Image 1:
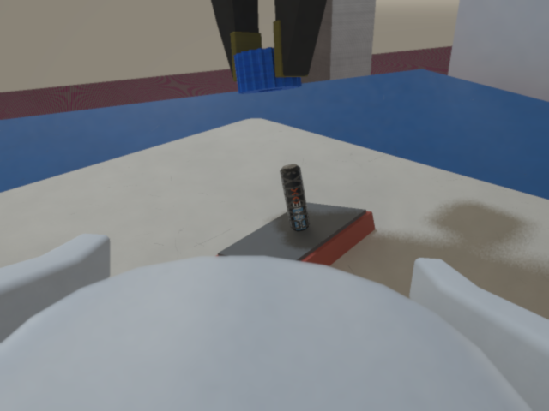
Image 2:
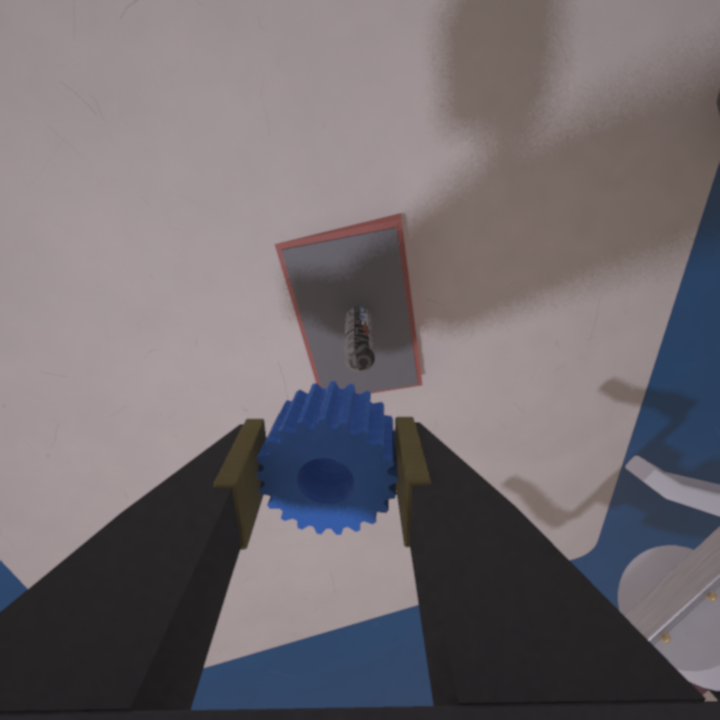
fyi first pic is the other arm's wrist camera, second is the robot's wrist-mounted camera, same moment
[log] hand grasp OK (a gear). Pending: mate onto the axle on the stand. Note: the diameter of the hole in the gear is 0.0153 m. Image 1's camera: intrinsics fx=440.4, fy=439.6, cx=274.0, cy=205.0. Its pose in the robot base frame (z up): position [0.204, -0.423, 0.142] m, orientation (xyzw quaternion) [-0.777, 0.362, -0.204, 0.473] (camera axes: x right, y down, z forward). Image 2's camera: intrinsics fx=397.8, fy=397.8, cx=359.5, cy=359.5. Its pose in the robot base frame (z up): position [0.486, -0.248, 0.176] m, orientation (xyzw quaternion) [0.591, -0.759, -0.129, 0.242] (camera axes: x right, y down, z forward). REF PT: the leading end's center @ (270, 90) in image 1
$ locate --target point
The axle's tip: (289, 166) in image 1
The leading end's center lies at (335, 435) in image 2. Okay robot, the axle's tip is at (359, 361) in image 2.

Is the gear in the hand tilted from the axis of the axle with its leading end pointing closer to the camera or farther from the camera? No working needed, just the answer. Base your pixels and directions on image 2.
Farther

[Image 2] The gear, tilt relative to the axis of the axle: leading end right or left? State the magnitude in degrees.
5 degrees right

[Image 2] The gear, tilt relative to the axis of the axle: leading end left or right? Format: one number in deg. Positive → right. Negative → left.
5
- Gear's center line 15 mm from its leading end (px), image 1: (267, 64)
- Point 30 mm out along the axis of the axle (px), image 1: (280, 118)
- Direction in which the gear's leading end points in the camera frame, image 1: [0.11, 0.97, 0.20]
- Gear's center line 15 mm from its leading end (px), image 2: (329, 465)
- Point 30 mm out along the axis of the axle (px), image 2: (360, 406)
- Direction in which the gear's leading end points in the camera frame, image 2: [0.07, -0.40, 0.92]
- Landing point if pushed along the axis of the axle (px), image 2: (340, 357)
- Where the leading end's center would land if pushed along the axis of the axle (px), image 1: (283, 164)

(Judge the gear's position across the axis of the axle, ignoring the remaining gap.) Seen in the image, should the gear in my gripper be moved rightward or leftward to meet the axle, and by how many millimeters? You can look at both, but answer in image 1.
Rightward, 3.4 mm
